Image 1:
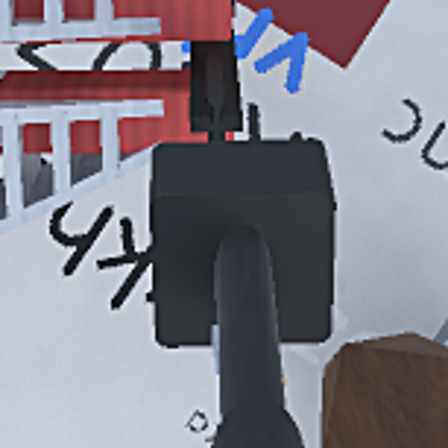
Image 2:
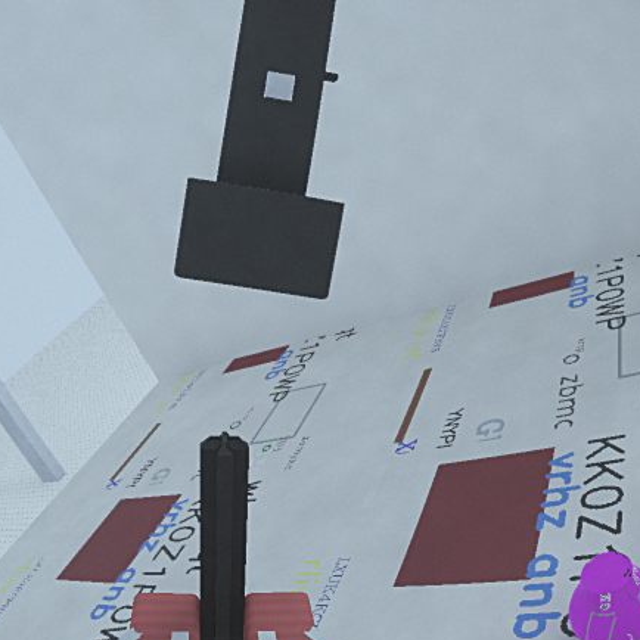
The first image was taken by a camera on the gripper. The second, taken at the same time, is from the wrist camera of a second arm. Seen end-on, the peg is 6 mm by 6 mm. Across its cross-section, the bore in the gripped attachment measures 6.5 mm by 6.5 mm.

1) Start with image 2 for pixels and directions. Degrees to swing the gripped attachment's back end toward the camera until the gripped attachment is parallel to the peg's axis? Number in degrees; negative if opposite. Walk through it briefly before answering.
If it were straight, the gripped attachment would be seen about 82° from end-on
It's seen about 83° from end-on
Its back end leans 83 - 82 = 1° away from the camera, so its leading end points toward the camera
Answer: 1
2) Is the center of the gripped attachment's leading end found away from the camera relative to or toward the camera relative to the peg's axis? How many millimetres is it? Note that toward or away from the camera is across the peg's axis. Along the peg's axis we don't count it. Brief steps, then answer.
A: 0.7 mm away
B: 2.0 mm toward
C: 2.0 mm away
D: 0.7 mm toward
Image 2: leading end at (246, 277), peg at (224, 436)
Image 1: leading end at (239, 214), peg at (216, 127)
Let g be the gap along the axis, d the offset away from image 2's camera, and s the offset to the right in image 2
s ≈ 2.4 mm
In image 2 it looks 18.6 mm out along the axis: 0.93 g + 0.36 d - 0.01 s = 18.6
In image 1 it looks 1.8 mm across the axis (right is positive): 1.0 d - 0.08 s = 1.8
Solving: g = 19.3 mm, d = 2.0 mm
Answer: C
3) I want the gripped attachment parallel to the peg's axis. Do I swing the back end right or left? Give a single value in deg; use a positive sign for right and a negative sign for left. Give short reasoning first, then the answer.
Leading end at (246, 277)
30 mm back along its center line: (286, 27)
If it were straight, that would be at (247, 23)
The difference has a component of 38.6 px right
At about 8.67 px/mm, that's 38.6 / 8.67 = 4.5 mm
Its back end leans asin(4.5 / 30) = 9° that way, so its leading end points left
Answer: -9
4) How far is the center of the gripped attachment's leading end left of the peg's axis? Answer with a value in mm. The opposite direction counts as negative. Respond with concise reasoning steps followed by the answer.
Leading end at (246, 277), peg at (224, 436)
Gap along the axis ≈ 19.2 mm
Pushed straight on, it lands at (244, 431)
Its miss has a component of 19.6 px right
Scale that way ≈ 8.12 px/mm
Offset = 19.6 / 8.12 = 2.4 mm
Answer: -2.4
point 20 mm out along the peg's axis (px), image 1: (219, 194)
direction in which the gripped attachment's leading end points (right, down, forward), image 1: [0.02, -0.40, 0.92]
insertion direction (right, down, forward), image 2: [0.00, 0.97, 0.25]
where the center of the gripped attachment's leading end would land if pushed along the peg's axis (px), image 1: (233, 148)
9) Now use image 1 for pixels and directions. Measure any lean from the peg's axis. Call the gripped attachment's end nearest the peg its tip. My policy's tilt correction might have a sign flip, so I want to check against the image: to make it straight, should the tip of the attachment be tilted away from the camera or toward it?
The tip should be tilted away from the camera.
